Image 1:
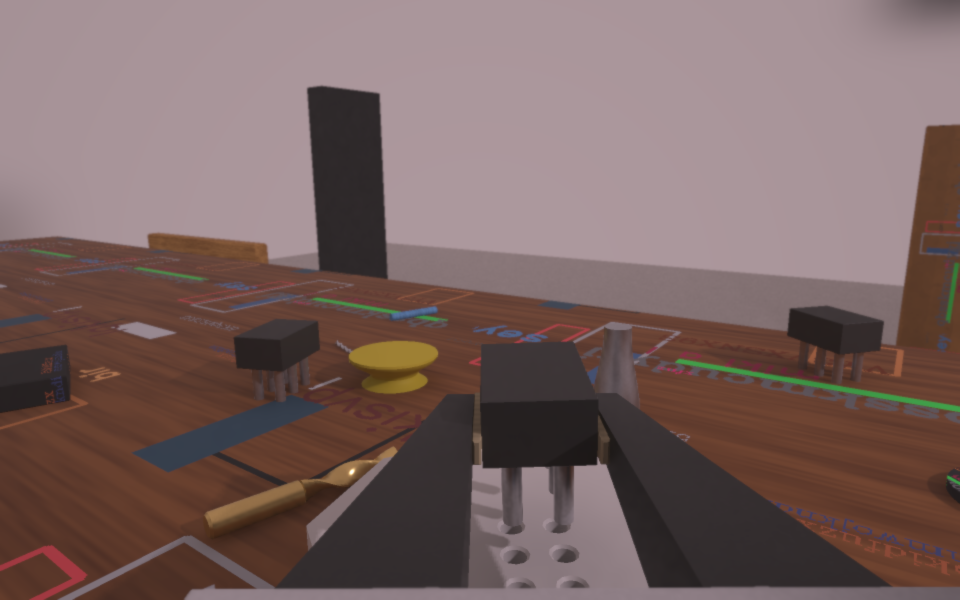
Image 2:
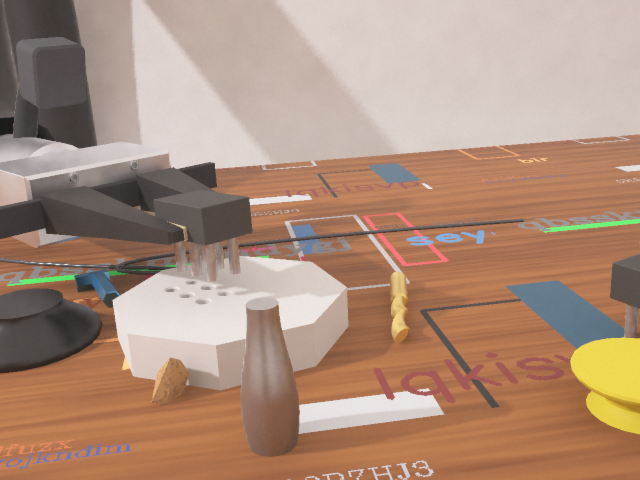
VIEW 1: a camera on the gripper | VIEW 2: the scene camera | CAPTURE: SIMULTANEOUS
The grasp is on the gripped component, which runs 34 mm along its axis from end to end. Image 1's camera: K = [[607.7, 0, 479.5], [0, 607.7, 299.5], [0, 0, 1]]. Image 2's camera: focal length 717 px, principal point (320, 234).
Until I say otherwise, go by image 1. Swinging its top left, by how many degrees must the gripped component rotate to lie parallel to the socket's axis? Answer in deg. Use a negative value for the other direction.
-1
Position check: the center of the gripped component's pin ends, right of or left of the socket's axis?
Left
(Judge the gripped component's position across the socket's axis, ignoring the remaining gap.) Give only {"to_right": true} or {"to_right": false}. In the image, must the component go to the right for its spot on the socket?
{"to_right": true}
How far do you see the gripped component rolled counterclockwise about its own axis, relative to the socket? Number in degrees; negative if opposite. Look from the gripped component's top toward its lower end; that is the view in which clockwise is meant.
-2
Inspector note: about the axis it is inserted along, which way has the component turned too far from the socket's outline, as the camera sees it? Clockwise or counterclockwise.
clockwise
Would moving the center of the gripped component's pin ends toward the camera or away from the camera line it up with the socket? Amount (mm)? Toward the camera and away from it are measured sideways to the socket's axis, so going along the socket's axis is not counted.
Toward, 9.3 mm
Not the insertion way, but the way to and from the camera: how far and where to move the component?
9.3 mm closer to the camera
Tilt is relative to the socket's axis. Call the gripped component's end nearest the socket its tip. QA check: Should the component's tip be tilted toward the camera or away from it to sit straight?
The tip should be tilted 3° toward the camera.
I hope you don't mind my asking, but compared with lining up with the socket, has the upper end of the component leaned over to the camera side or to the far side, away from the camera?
Camera side
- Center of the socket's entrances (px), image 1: (539, 554)
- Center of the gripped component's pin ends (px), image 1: (534, 490)
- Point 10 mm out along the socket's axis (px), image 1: (539, 516)
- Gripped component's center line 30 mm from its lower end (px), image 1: (532, 381)
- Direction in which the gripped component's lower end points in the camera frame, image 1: [0.04, 0.96, 0.26]
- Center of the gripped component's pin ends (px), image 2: (208, 271)
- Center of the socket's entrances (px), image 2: (198, 291)
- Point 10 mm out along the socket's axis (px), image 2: (195, 270)
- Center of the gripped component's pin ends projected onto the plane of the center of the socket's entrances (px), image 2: (211, 295)
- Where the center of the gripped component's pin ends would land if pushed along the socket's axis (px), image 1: (534, 531)
